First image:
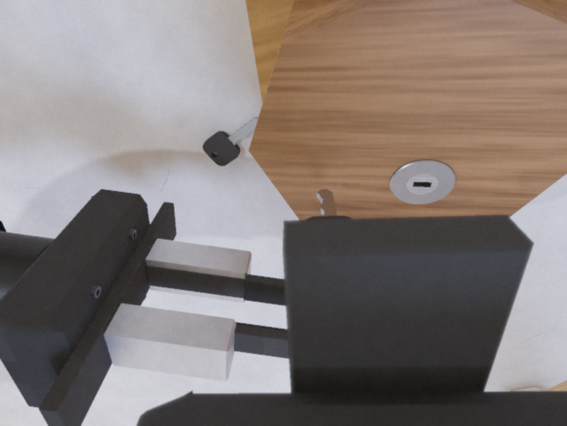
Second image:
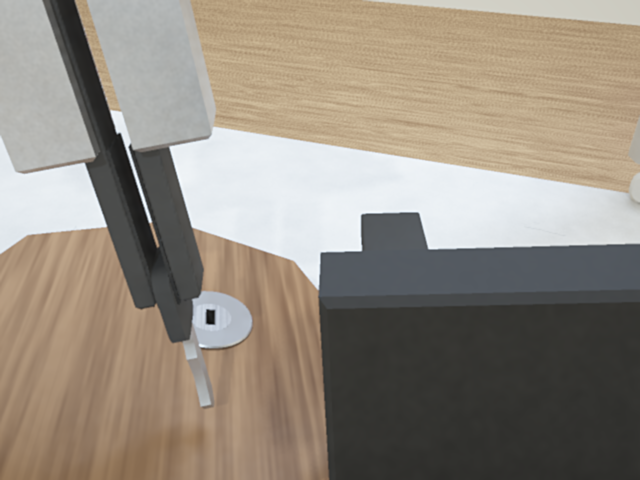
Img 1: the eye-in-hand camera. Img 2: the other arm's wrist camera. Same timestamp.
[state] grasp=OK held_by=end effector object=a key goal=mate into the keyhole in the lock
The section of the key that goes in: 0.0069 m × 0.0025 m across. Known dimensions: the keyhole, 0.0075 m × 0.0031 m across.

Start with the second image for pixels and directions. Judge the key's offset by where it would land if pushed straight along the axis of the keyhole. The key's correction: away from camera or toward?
Away from the camera.
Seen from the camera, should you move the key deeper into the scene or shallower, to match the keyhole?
Deeper
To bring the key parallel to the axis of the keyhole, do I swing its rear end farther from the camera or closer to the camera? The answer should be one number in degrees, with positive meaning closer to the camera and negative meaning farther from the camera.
+7
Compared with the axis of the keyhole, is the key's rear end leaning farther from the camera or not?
yes
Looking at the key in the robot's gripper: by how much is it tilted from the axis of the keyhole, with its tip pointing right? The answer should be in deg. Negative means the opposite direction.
+21
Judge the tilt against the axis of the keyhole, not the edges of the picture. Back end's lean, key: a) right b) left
b
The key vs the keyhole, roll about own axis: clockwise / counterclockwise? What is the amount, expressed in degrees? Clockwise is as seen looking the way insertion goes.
1° clockwise
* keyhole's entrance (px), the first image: (422, 184)
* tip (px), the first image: (323, 191)
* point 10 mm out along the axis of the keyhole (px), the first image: (424, 201)
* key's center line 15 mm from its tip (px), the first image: (326, 208)
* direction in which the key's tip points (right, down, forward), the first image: [0.03, -0.50, 0.87]
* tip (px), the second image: (209, 405)
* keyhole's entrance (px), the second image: (210, 317)
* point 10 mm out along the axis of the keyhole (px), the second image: (214, 292)
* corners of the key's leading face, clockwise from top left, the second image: (204, 403), (214, 401), (214, 407), (204, 409)
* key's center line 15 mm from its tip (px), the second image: (194, 358)
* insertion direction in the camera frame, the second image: [-0.21, 0.83, 0.52]
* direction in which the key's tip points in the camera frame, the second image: [0.16, 0.88, 0.44]
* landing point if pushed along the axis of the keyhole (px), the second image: (206, 423)
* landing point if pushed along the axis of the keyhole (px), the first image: (325, 180)
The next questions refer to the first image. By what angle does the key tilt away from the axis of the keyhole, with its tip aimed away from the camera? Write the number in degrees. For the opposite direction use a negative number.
+20
